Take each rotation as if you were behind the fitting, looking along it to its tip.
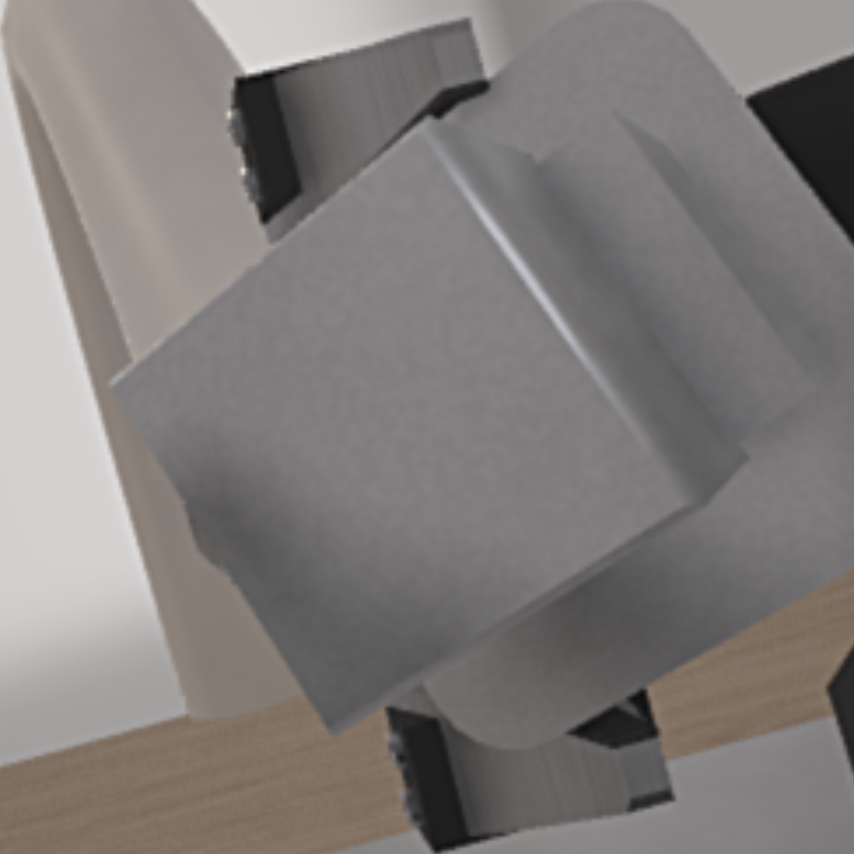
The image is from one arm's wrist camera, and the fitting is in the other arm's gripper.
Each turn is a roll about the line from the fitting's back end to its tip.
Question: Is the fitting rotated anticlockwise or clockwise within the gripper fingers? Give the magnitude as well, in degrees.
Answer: Clockwise, 20°
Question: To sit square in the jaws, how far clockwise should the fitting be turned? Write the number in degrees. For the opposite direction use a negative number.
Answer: -20
